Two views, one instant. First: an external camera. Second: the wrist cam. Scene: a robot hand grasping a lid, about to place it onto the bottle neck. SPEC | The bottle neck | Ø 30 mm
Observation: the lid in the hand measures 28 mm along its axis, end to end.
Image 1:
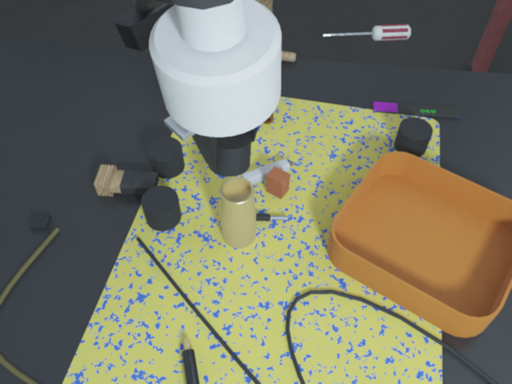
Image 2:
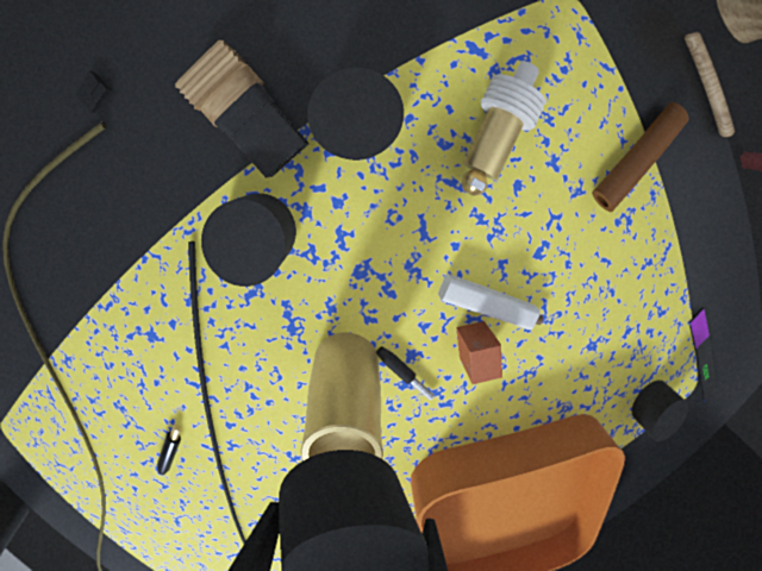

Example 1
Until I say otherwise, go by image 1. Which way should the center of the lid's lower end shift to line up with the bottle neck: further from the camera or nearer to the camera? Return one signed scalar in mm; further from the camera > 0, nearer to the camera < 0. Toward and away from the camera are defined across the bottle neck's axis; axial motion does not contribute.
-7.6

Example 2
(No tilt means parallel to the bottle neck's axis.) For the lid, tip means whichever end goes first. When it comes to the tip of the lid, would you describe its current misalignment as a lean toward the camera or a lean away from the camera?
Toward

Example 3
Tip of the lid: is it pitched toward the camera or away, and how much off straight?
Toward, 10°
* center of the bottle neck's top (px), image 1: (237, 189)
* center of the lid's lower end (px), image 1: (229, 163)
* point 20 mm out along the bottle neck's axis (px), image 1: (236, 174)
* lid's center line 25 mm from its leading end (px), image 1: (229, 139)
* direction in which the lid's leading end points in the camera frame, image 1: [-0.05, 0.75, 0.66]
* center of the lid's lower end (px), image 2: (340, 495)
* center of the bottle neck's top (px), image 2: (341, 456)
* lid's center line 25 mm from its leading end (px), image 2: (354, 561)
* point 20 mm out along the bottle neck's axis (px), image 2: (340, 498)
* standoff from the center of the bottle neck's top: 26.5 mm
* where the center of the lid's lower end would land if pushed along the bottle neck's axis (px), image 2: (342, 437)
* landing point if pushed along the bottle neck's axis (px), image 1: (230, 183)

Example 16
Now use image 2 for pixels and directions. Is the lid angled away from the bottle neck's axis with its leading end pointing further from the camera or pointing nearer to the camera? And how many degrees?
further, 6°

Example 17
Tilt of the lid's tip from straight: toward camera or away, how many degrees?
Away, 6°
